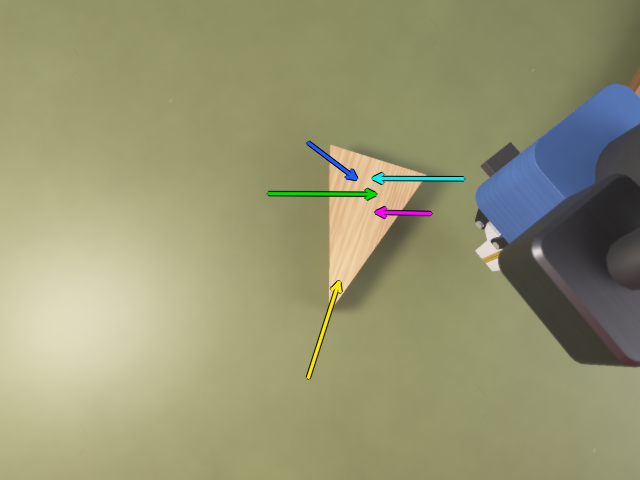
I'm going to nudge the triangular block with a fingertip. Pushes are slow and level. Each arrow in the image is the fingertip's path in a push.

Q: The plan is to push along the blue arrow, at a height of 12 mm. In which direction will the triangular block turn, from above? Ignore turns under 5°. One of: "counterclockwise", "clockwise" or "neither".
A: clockwise
